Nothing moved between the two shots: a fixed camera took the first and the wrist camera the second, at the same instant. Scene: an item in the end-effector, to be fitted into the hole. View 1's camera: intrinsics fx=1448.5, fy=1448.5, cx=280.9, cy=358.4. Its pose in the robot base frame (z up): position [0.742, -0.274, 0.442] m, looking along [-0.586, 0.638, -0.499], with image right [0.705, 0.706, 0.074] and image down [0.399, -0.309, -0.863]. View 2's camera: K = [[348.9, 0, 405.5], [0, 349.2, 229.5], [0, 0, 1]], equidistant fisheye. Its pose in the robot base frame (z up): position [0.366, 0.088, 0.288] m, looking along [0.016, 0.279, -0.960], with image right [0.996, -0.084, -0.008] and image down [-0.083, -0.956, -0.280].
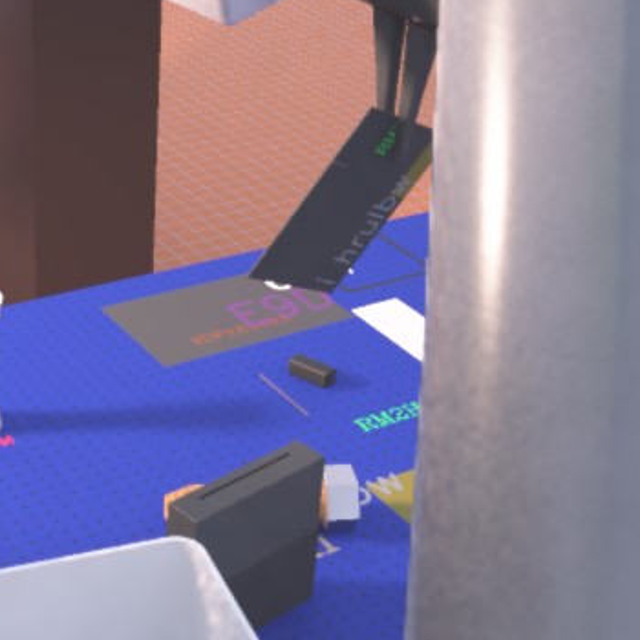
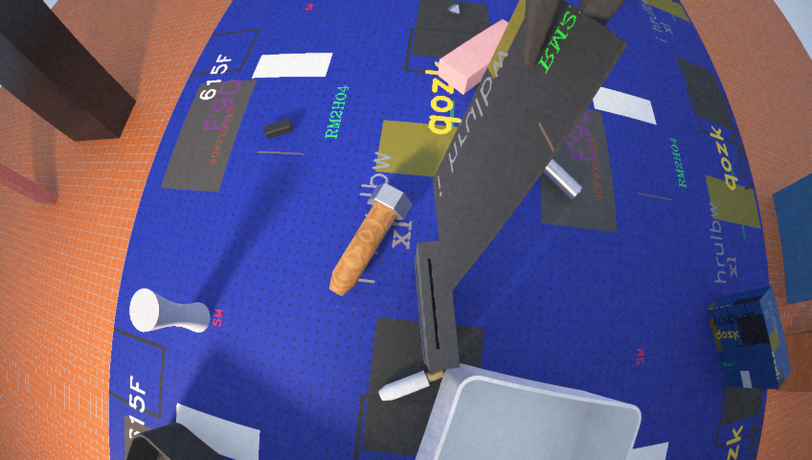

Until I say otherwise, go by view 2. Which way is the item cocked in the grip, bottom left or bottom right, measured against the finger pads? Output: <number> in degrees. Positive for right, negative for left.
-16.7

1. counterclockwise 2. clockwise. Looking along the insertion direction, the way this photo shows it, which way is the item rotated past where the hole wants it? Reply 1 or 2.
2

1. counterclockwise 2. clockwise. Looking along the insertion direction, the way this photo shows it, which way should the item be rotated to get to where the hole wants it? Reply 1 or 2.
1

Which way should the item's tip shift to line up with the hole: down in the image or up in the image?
down

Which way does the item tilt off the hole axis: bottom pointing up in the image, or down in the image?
down

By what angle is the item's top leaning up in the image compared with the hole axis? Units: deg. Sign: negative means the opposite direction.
23.1

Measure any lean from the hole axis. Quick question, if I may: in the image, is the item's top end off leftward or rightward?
It is off 17.7° rightward.

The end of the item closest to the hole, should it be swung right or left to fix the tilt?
It should be swung right.
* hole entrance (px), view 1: [246, 475]
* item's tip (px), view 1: [289, 285]
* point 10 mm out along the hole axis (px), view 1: [247, 455]
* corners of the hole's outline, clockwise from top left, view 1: [199, 496], [287, 452], [290, 454], [202, 498]
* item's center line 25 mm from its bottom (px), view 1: [324, 239]
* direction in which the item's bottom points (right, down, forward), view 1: [-0.56, 0.73, 0.40]
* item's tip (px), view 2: [438, 231]
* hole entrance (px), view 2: [433, 303]
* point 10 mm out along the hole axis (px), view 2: [435, 301]
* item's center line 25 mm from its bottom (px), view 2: [467, 181]
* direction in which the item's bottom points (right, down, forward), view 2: [-0.30, 0.62, 0.73]
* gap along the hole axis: 85.8 mm
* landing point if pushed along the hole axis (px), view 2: [427, 270]
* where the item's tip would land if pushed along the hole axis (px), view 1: [275, 456]

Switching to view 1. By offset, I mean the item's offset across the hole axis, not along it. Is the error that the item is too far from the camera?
Yes

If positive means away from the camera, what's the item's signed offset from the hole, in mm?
+15.9 mm
